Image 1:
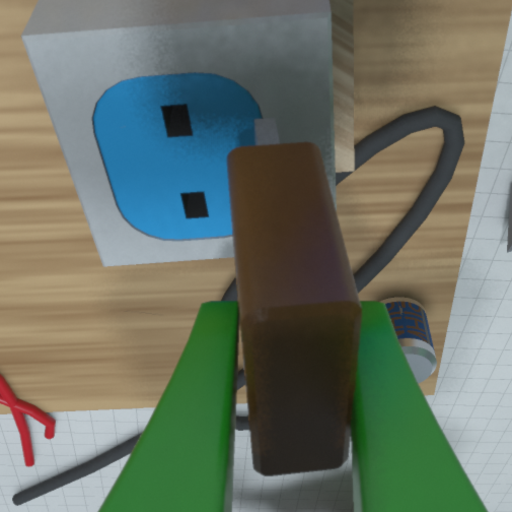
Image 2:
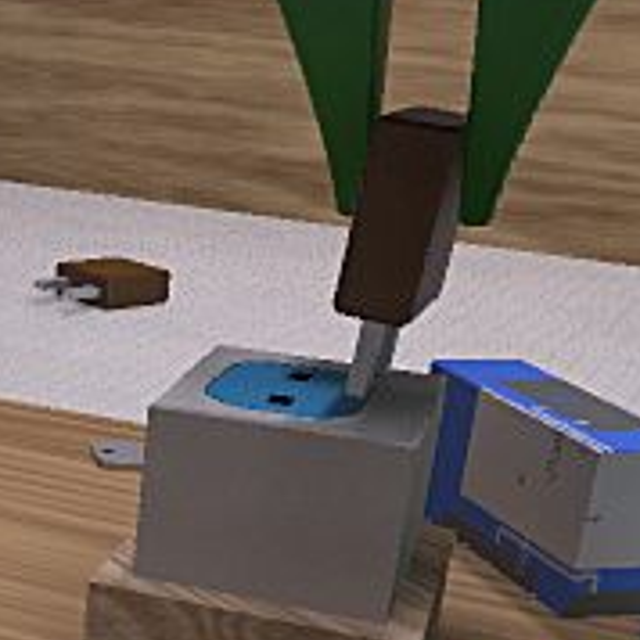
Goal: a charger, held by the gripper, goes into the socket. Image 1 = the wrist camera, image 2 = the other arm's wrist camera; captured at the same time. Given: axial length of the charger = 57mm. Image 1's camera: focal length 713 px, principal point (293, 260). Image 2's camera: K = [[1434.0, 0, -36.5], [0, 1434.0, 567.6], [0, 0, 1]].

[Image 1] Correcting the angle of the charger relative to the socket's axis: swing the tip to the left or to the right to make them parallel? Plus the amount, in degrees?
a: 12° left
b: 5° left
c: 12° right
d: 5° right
d

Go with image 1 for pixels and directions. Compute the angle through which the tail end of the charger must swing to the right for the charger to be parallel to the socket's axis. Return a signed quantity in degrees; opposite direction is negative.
-5

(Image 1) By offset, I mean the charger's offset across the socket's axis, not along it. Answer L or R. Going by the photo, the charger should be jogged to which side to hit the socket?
L

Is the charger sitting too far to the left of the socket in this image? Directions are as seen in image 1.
No

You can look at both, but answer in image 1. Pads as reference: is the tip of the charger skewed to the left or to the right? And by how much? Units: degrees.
Left, 7°

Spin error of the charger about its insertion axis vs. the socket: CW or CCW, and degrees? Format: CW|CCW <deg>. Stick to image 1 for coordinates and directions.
CW 4

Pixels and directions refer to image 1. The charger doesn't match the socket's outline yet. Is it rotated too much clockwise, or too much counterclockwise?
It's rotated too much clockwise.

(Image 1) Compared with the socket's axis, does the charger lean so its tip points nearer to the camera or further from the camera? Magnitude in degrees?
Further, 2°

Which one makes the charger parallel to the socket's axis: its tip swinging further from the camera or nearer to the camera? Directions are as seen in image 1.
Nearer

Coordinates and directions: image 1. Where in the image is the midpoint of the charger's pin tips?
(266, 176)

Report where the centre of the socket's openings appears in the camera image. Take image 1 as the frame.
(186, 165)

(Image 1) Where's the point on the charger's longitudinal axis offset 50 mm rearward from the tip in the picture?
(296, 367)

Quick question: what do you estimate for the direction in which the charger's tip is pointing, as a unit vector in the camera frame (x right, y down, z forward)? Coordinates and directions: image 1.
[-0.12, -0.68, 0.72]

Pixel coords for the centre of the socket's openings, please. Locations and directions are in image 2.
(290, 388)

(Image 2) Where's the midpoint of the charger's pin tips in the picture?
(367, 383)

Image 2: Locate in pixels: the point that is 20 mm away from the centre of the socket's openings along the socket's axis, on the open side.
(302, 300)

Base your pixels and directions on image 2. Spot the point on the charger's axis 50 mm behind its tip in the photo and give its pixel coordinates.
(425, 151)

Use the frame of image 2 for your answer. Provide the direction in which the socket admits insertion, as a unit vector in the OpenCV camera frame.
[-0.04, 0.92, 0.39]

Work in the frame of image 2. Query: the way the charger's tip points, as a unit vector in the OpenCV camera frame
[-0.13, 0.90, 0.41]

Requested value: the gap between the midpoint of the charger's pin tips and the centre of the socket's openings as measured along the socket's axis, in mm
4 mm

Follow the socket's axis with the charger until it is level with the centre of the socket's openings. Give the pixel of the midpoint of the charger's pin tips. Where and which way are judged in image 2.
(364, 400)

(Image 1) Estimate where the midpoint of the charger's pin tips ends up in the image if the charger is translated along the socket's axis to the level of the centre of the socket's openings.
(266, 165)

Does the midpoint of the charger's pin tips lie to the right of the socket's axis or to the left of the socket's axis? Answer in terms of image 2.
Right

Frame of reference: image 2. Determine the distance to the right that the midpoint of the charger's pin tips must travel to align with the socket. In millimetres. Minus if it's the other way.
-16
